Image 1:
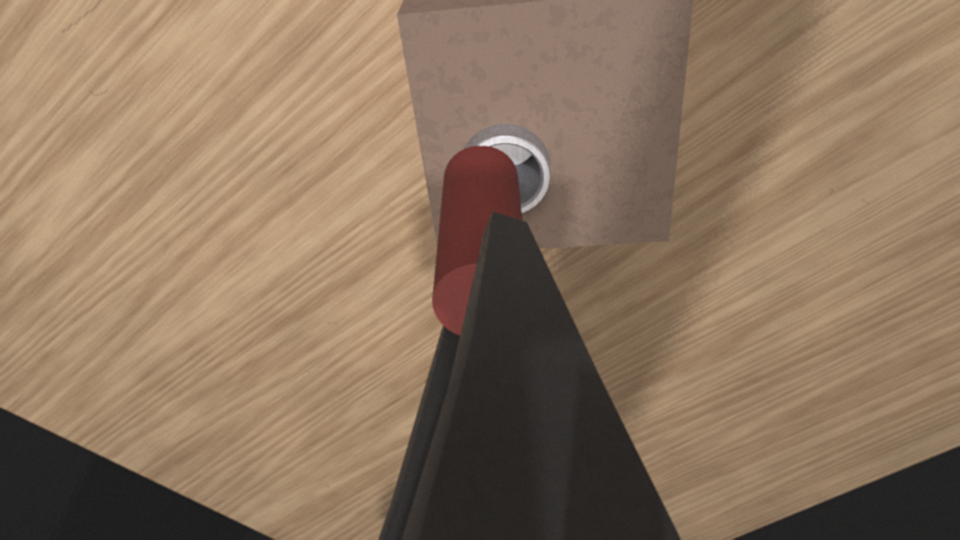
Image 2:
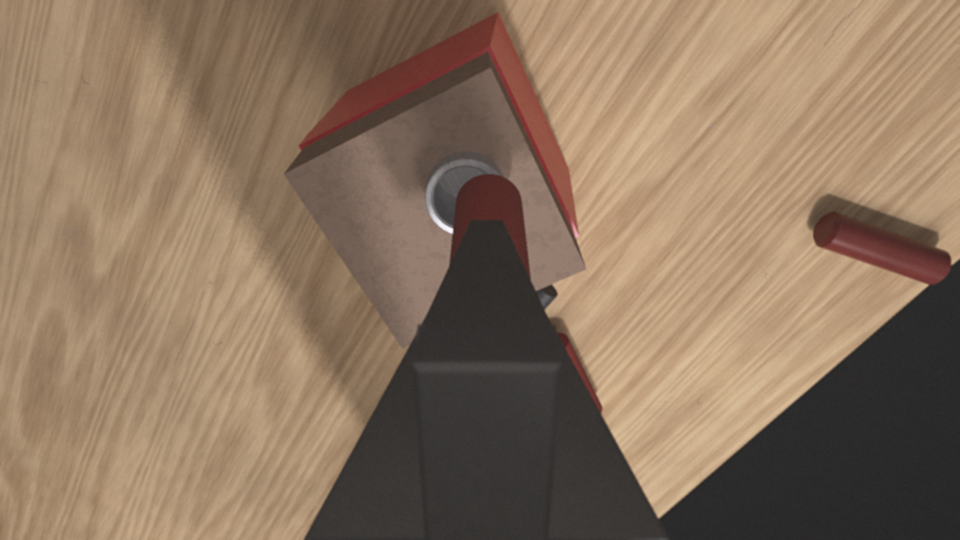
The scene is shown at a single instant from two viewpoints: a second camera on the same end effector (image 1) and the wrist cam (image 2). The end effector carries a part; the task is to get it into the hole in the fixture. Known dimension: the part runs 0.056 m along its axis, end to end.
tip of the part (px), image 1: (480, 179)
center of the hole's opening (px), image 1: (504, 178)
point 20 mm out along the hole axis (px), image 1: (504, 215)
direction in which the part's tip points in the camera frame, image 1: [0.00, -0.60, 0.80]
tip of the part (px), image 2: (488, 205)
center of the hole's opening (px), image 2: (466, 199)
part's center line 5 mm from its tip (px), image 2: (488, 211)
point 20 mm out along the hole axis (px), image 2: (465, 224)
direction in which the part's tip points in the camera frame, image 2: [0.01, -0.51, 0.86]
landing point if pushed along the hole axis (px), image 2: (488, 199)
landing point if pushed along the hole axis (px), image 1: (481, 170)
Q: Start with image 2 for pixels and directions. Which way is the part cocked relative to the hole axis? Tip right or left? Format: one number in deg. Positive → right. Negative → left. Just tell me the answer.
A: 1
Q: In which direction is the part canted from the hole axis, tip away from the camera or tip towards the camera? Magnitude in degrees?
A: 2 deg towards
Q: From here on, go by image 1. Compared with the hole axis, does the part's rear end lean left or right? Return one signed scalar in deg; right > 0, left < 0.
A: 2
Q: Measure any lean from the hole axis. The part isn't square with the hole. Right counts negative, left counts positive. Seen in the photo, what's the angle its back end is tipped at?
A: -2°
